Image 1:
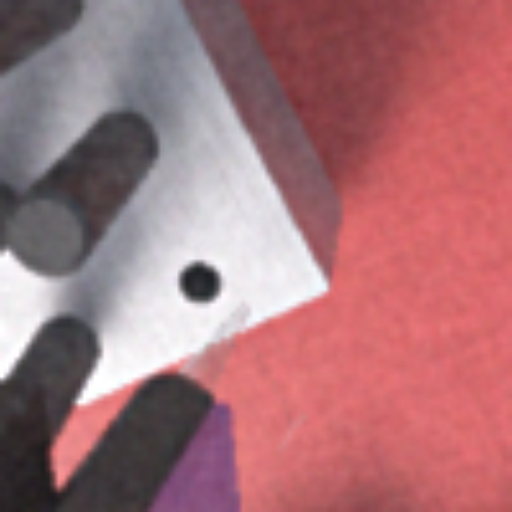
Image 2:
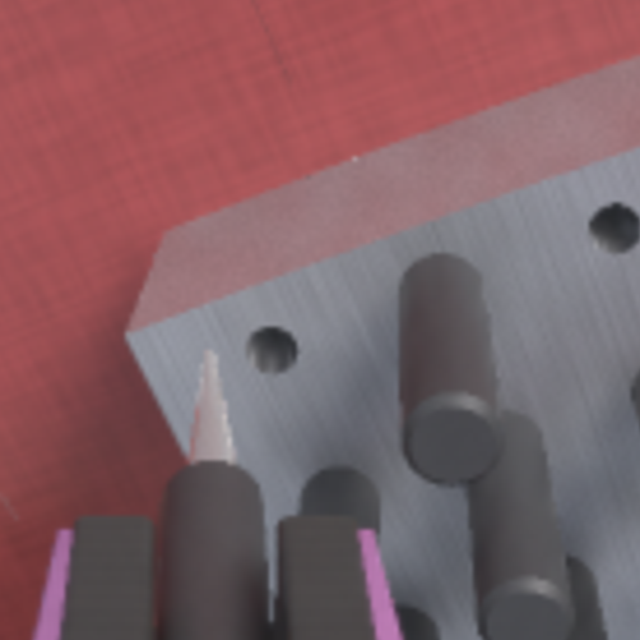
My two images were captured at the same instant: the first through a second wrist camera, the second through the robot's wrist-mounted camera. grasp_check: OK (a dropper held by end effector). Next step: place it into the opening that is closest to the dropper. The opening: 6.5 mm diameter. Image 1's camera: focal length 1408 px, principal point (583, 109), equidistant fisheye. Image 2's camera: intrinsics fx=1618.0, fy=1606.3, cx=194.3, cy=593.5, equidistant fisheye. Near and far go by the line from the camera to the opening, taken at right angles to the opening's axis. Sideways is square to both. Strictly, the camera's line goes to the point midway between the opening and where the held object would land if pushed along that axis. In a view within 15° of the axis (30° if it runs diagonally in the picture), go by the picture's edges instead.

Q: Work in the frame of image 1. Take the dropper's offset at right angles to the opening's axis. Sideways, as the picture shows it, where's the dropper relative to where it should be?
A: Too far right

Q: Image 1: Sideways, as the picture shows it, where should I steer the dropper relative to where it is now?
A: Further left
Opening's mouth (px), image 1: (200, 283)
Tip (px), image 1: (246, 307)
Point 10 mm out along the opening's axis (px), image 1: (189, 308)
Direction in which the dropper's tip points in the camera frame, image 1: [0.00, -0.20, 0.98]
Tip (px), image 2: (209, 353)
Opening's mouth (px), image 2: (271, 350)
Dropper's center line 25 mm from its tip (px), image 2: (211, 449)
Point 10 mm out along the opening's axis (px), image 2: (266, 383)
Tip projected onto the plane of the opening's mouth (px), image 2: (213, 336)
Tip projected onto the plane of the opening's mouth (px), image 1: (251, 293)
